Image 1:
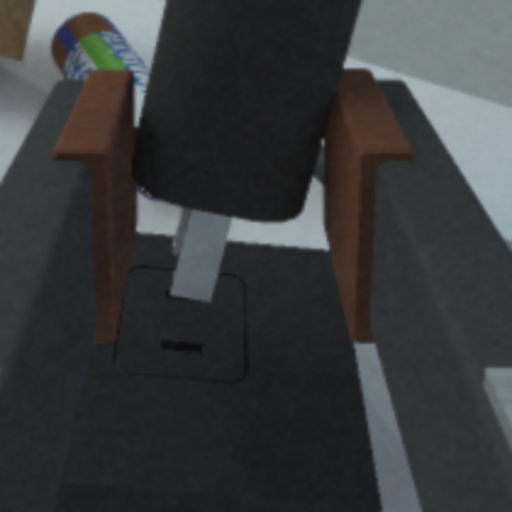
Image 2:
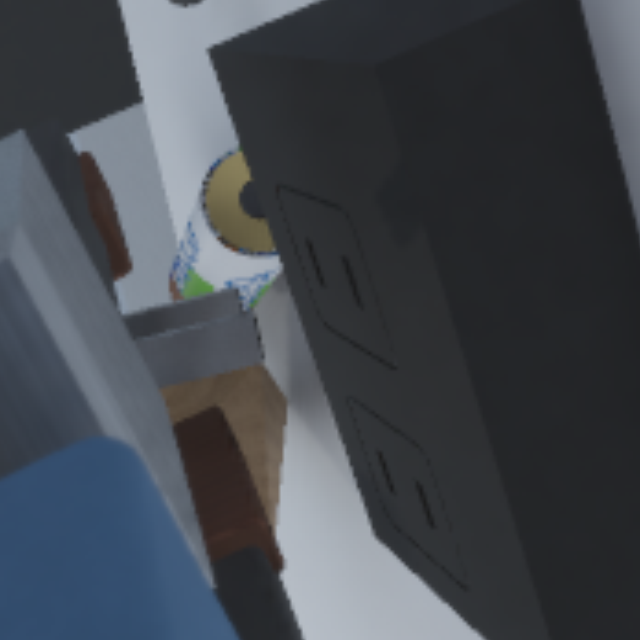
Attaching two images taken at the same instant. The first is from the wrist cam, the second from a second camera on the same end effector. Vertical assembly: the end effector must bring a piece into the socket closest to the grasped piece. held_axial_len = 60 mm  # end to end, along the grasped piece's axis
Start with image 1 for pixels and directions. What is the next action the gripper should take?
Swing the piece's tail end 7° to the left and 9° nearer to the camera, pivoting on its leading end. Shift the piece 5.0 mm further from the camera. Then push it straight in.
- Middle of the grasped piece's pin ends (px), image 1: [189, 276]
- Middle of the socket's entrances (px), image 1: [183, 320]
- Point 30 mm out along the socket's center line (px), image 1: [200, 172]
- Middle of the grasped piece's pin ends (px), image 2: [251, 322]
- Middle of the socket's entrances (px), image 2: [333, 272]
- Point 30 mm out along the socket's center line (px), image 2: [120, 365]
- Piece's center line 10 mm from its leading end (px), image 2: [173, 341]
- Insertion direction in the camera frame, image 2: [0.92, -0.40, 0.04]
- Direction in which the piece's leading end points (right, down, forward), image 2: [0.97, -0.24, -0.07]
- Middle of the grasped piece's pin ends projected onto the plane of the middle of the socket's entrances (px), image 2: [348, 279]
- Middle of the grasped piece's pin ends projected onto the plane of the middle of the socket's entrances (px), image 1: [182, 340]

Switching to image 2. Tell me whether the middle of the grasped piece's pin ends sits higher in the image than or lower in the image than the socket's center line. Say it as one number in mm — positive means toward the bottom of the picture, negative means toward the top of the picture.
1.6
